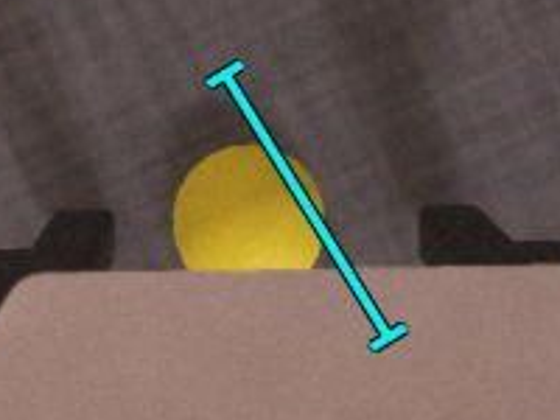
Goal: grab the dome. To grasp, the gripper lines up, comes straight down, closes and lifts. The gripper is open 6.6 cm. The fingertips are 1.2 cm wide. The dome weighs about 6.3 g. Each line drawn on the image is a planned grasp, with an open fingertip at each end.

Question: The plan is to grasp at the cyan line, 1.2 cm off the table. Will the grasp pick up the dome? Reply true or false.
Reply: false
